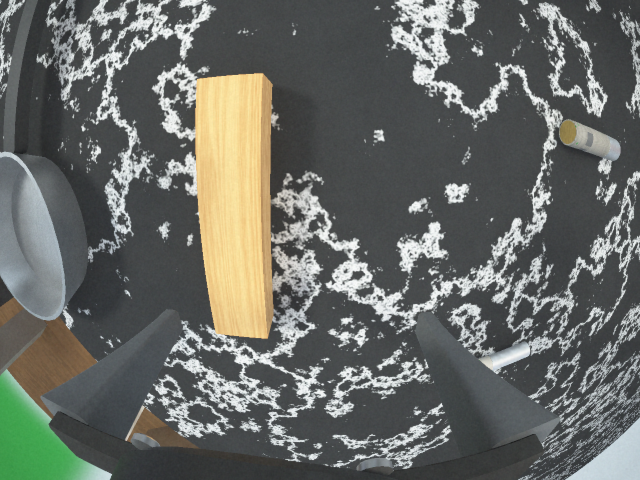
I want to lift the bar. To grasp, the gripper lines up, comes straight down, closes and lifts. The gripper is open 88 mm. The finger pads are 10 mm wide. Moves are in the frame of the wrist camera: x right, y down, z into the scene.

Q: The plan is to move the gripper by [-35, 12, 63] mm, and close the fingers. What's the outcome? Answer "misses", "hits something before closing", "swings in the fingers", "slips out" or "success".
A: success

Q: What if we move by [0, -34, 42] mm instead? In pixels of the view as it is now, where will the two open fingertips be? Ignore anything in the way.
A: [216, 233] and [390, 232]

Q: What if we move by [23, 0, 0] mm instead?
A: [235, 324] and [470, 317]
